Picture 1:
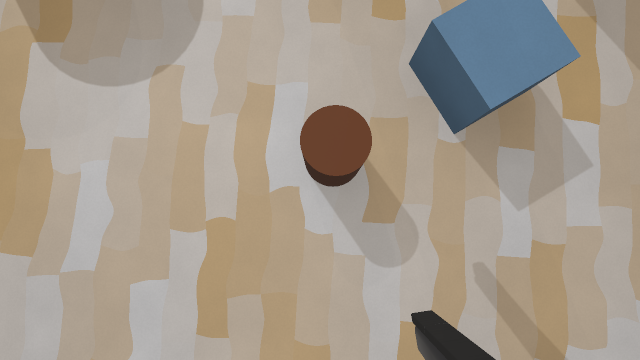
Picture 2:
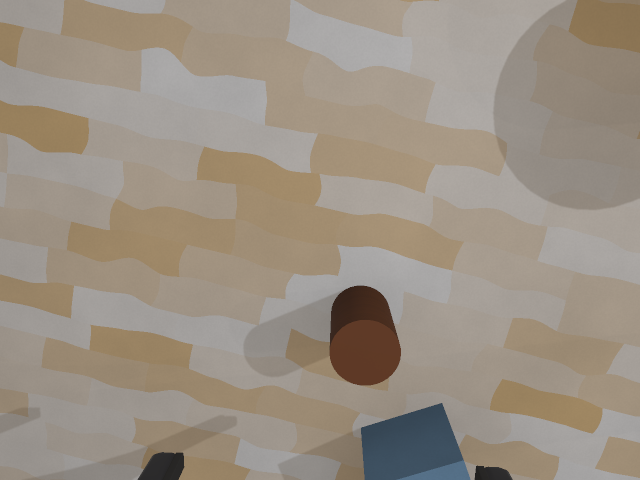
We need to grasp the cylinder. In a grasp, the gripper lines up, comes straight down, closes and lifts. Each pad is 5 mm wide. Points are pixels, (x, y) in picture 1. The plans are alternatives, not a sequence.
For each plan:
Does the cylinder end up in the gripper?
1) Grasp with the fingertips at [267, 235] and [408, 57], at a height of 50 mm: No.
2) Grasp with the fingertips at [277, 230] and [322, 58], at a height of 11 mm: No.
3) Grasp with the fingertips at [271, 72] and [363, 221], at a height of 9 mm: Yes.
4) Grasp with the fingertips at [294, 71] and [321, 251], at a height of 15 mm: No.
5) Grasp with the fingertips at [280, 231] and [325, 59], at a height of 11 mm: No.
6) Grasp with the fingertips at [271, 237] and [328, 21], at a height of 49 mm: No.
